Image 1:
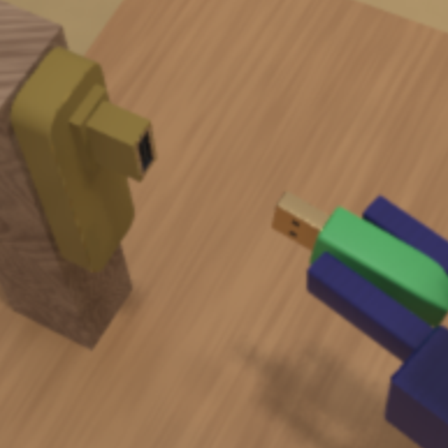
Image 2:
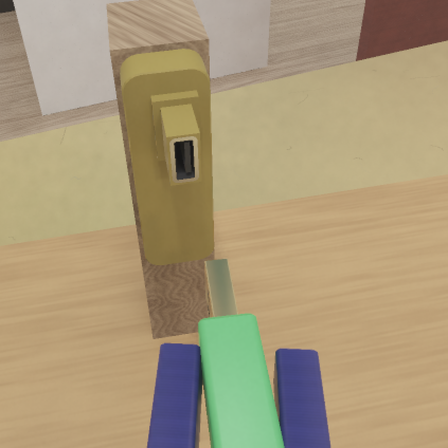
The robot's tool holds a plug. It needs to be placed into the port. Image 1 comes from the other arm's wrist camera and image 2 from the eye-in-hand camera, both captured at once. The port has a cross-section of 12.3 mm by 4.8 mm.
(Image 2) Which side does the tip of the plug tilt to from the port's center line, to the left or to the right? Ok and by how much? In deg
4° right
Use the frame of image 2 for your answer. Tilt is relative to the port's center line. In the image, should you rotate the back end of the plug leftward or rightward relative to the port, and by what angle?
Rightward, 4°
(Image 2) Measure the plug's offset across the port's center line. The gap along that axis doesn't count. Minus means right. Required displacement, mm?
1 mm
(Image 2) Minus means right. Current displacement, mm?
-1 mm
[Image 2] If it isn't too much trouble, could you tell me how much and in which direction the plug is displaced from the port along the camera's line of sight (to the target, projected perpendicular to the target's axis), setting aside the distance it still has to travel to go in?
1 mm away from the camera
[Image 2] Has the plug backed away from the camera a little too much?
Yes
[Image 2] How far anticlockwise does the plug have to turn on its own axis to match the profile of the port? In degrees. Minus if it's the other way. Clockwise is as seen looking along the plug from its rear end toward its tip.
0
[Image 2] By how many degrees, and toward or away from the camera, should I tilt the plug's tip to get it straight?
7 degrees, away from the camera.
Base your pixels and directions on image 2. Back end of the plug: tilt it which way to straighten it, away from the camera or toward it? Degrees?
Toward the camera, 7°
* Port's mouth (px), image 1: (145, 152)
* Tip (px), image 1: (278, 209)
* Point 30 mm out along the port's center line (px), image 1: (256, 201)
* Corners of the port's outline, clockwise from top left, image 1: (147, 129), (153, 159), (143, 173), (137, 144)
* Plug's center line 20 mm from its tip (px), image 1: (352, 252)
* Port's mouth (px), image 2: (184, 160)
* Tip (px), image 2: (216, 275)
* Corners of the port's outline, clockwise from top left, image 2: (173, 141), (193, 139), (195, 177), (176, 180)
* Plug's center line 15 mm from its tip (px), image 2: (228, 351)
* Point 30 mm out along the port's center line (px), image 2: (206, 253)
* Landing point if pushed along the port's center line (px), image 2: (188, 162)
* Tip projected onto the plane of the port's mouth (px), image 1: (147, 151)
